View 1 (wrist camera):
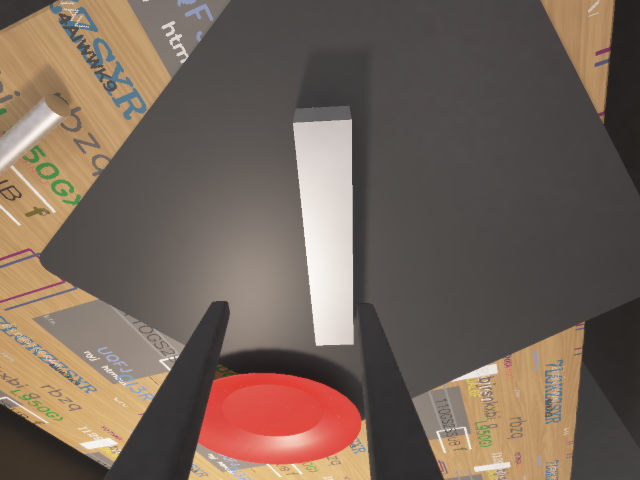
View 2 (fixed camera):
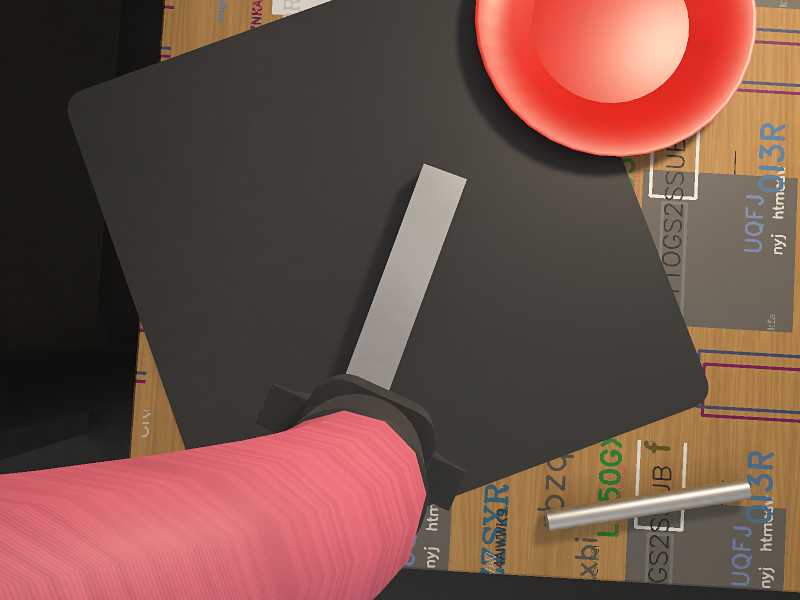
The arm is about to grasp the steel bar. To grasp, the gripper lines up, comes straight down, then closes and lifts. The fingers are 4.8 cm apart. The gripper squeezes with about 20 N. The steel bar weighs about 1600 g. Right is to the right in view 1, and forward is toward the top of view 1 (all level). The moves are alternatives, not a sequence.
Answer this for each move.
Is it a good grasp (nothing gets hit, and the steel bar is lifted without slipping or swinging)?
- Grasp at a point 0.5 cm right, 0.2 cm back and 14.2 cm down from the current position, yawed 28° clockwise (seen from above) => No
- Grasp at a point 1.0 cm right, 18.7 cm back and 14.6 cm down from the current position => No
